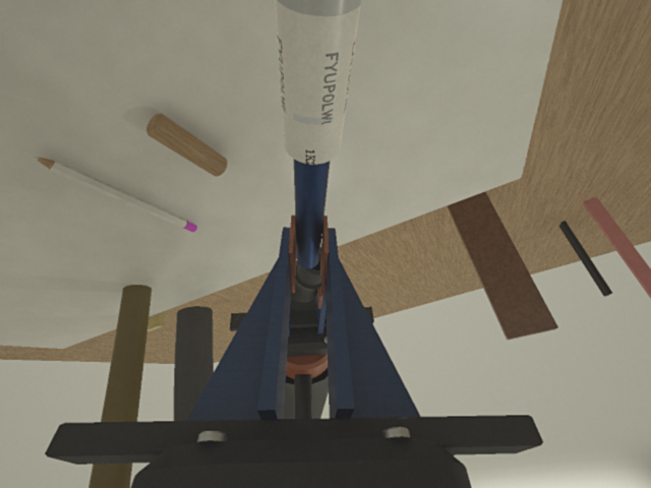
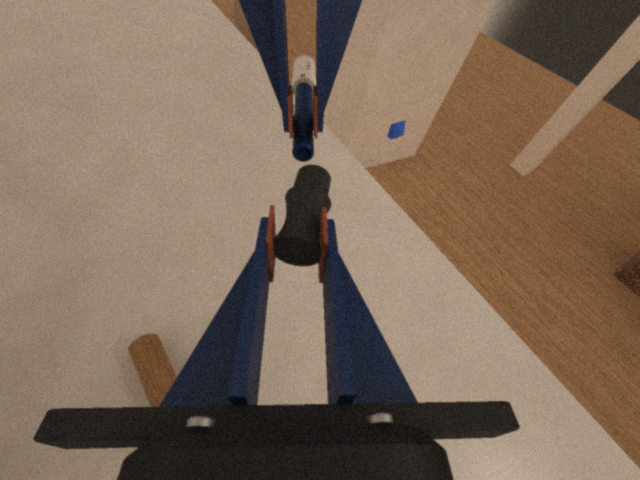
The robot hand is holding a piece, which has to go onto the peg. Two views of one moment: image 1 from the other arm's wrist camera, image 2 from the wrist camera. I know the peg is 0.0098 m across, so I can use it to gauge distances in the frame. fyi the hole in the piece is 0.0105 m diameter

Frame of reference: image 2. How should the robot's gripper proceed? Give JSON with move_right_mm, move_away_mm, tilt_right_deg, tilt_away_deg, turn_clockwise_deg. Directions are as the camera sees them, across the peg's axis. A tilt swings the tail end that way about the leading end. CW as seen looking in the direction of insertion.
{"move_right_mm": -4.8, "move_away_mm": -5.0, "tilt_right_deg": 10, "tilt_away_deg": -3, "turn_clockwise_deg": 0}
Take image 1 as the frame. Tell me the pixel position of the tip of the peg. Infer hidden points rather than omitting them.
(308, 259)
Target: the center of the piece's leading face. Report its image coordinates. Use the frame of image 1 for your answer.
(317, 260)
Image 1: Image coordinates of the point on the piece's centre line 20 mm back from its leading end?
(309, 274)
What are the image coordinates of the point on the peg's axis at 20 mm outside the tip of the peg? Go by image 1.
(307, 278)
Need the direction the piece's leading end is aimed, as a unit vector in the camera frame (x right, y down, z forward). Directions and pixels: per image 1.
[0.25, -0.44, -0.86]
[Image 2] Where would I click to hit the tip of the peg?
(303, 154)
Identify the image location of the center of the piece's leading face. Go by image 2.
(314, 177)
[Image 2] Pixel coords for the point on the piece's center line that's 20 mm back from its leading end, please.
(305, 211)
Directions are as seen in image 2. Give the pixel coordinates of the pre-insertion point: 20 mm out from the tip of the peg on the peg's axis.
(302, 183)
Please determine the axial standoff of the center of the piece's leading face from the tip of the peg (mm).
10
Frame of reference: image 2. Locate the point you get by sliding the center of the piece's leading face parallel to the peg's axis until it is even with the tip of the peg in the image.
(313, 163)
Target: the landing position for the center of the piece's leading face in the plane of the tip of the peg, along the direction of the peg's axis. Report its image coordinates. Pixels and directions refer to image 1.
(318, 249)
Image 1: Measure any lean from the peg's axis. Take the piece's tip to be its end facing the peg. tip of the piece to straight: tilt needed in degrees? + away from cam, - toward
+2.8°
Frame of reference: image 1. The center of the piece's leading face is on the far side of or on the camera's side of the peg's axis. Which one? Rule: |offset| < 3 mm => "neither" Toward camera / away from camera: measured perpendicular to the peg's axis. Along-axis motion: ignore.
far side
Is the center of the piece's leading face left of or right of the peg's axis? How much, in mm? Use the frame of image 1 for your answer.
4 mm right
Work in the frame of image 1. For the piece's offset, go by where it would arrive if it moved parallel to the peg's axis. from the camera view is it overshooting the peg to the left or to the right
to the right
